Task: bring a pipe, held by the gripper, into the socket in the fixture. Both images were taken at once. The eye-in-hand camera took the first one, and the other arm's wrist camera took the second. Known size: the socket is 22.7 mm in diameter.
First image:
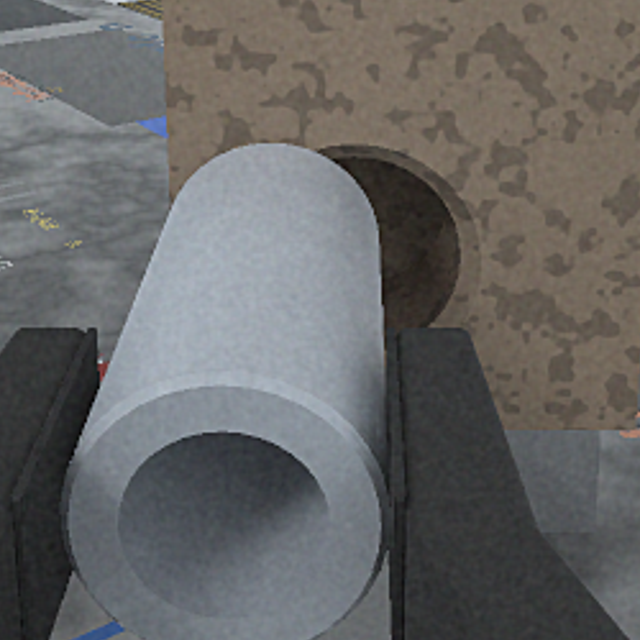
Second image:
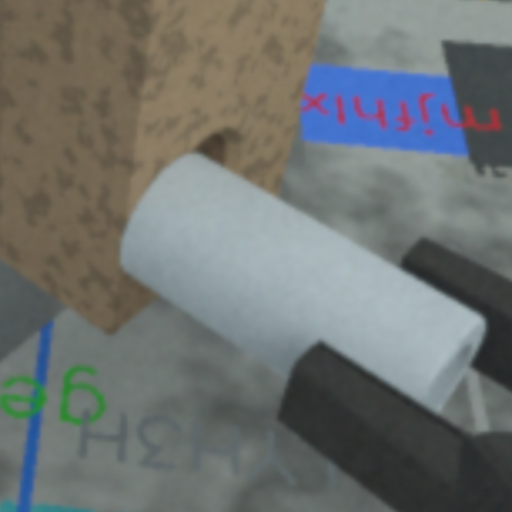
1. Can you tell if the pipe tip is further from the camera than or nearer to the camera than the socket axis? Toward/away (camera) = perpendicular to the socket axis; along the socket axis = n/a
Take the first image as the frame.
Nearer
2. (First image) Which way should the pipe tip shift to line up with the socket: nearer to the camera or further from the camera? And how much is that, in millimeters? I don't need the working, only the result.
Further, 1.6 mm
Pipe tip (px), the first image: [272, 244]
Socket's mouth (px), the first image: [354, 265]
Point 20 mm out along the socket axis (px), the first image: [353, 354]
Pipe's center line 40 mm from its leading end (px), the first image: [237, 452]
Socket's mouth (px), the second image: [194, 198]
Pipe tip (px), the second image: [165, 214]
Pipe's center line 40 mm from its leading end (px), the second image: [384, 350]
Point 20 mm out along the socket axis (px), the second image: [296, 260]
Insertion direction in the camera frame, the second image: [-0.71, -0.48, 0.51]
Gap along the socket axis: 0.1 mm
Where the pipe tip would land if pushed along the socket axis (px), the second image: [164, 213]
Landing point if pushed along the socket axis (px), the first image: [272, 244]
